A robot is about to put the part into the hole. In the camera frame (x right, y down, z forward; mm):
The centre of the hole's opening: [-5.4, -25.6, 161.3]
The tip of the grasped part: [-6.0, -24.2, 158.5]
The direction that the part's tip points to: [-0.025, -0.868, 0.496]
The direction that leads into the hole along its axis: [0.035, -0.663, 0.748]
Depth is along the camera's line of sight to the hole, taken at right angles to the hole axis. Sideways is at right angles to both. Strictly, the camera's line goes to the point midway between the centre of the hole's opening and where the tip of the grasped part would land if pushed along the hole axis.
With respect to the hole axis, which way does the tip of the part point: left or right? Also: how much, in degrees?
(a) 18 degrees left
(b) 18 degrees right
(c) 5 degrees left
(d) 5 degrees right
c
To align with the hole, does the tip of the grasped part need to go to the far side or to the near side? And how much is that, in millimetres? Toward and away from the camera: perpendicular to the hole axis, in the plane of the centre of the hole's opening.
Far side, 0.8 mm
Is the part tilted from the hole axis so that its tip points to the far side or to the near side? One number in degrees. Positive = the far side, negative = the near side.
-18
